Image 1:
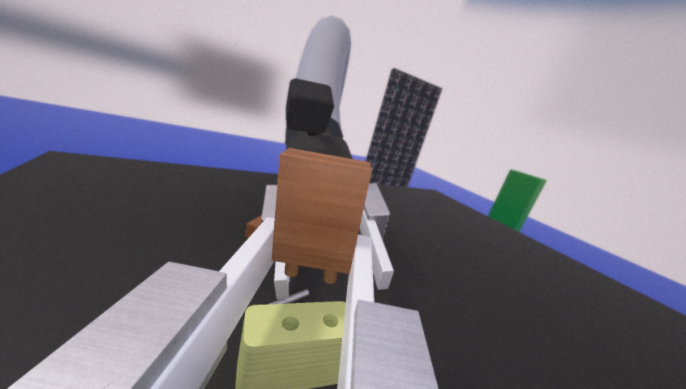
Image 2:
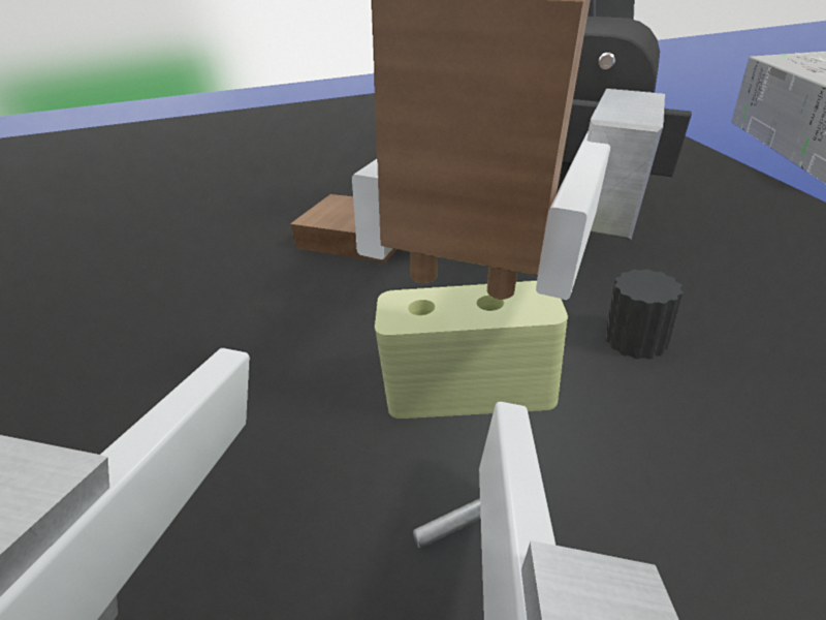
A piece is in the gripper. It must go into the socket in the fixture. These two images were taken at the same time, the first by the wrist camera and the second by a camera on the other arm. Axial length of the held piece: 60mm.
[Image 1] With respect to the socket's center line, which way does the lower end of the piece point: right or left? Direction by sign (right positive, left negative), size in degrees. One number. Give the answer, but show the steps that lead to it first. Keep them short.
Lower end at [310, 276]
50 mm back along its center line: [324, 180]
If it were straight, that would be at [334, 181]
The difference has a component of 9.4 px left
At about 2.36 px/mm, that's 9.4 / 2.36 = 4.0 mm
Its tail end leans asin(4.0 / 50) = 5° that way, so its lower end points right
Answer: 5

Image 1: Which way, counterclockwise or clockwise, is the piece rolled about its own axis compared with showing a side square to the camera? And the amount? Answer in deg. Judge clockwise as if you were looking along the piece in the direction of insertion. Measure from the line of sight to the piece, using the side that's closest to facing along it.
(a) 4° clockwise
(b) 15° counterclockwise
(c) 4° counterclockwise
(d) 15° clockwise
a

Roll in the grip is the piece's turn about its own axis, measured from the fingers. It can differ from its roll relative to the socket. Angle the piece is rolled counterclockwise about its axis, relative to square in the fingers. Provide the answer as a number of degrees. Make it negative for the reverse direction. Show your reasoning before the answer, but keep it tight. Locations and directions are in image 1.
Across its lower end, its midline runs from [284, 272] to [335, 280]
Square in the fingers, that would run from [284, 271] to [335, 281]
So it's rolled about 2° counterclockwise
Answer: 2

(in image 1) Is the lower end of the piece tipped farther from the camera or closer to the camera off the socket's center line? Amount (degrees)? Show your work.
If it were straight, the piece would be seen about 52° from end-on
It's seen about 50° from end-on
Its tail end leans 52 - 50 = 2° closer to the camera, so its lower end points farther from the camera
Answer: Farther, 2°

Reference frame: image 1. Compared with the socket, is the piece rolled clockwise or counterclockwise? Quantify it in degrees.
Clockwise, 21°

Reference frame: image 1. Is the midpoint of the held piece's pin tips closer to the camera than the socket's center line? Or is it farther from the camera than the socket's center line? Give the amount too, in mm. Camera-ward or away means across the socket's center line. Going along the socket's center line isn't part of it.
Farther, 11.9 mm

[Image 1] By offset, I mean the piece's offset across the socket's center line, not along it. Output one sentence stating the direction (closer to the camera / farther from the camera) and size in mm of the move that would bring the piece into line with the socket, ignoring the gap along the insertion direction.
Move it 11.9 mm closer to the camera.

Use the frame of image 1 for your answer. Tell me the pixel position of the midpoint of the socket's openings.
[311, 321]

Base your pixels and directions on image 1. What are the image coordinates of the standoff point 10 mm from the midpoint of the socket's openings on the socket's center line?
[315, 305]

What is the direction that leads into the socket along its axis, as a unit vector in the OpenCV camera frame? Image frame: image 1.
[-0.25, 0.92, 0.31]

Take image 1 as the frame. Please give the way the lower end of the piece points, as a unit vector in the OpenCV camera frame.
[-0.17, 0.92, 0.35]

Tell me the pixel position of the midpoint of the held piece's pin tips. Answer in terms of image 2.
[461, 285]

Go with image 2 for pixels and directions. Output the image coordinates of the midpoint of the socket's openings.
[455, 305]

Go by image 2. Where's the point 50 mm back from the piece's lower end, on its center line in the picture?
[476, 54]

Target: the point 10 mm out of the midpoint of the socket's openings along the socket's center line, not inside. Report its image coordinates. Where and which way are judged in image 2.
[454, 274]

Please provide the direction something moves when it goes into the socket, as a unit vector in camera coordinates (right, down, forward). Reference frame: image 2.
[0.08, 0.81, 0.58]

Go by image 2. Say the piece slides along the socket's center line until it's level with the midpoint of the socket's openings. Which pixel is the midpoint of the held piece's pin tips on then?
[463, 334]

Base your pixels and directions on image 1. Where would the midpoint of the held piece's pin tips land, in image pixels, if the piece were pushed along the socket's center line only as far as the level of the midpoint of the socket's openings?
[304, 300]
